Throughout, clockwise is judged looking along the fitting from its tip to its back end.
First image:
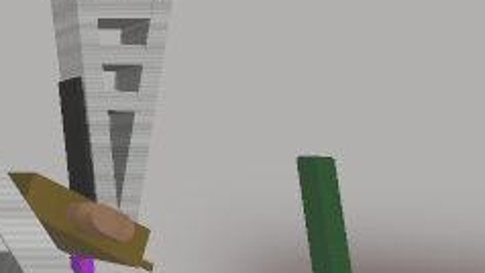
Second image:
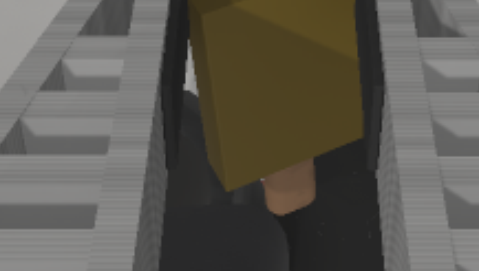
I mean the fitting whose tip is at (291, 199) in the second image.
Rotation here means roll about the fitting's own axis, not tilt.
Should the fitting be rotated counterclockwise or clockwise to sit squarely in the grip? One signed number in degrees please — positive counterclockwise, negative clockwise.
+25.2
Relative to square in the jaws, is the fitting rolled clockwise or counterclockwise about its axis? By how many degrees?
clockwise, 25.2°
